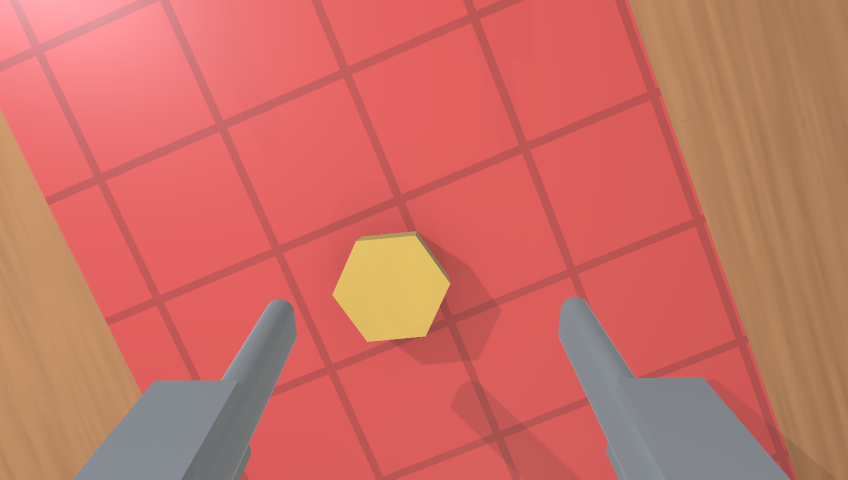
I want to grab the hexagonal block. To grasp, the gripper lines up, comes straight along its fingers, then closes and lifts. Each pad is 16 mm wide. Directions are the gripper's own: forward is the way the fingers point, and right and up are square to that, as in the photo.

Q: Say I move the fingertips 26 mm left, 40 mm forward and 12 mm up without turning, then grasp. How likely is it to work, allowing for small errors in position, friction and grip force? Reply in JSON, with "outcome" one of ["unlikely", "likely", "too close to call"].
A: {"outcome": "too close to call"}
